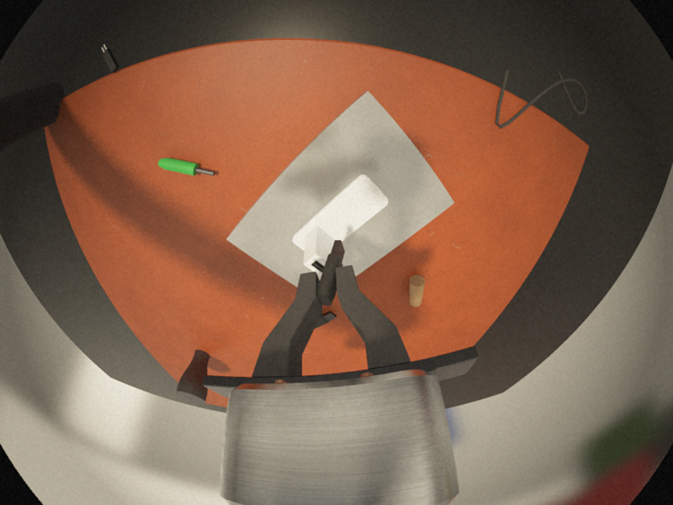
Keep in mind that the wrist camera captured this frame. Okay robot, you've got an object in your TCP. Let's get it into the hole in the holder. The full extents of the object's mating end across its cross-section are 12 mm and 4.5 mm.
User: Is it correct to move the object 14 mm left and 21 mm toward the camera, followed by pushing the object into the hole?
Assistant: No. That move goes the wrong way. Swing the object's rear end 16° right and 15° toward the camera, pivoting on its leading end. Turn it 32° counterclockwise, as seen from its rear end. Move the object 14 mm left and 21 mm away from the camera. Then guide it straight in.
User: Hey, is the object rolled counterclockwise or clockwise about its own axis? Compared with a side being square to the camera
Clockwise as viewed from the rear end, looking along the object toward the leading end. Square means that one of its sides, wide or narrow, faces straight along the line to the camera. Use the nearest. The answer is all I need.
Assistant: Counterclockwise
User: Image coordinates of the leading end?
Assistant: (340, 245)
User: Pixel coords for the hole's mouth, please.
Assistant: (320, 267)
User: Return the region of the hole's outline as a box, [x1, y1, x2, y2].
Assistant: [311, 260, 329, 273]
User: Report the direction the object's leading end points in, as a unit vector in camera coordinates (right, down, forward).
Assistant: [0.23, -0.77, 0.59]
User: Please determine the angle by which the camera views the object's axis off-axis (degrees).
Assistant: 52°
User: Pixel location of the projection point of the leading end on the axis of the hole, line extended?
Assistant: (320, 270)
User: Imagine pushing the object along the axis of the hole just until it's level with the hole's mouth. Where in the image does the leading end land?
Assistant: (339, 242)
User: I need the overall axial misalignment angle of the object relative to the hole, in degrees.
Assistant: 22°
